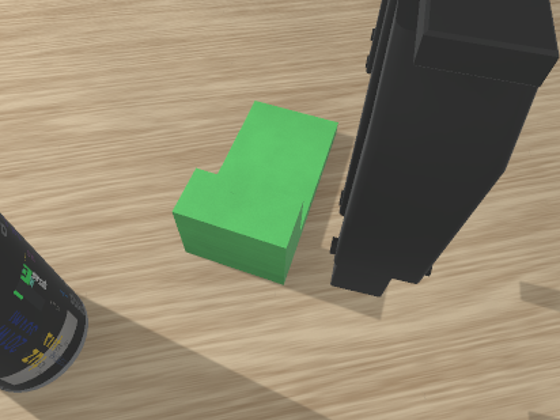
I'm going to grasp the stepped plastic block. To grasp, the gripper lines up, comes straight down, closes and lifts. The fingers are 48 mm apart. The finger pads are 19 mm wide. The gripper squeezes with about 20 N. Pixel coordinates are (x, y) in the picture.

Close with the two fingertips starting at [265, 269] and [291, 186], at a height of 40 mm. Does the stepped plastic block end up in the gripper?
Yes.
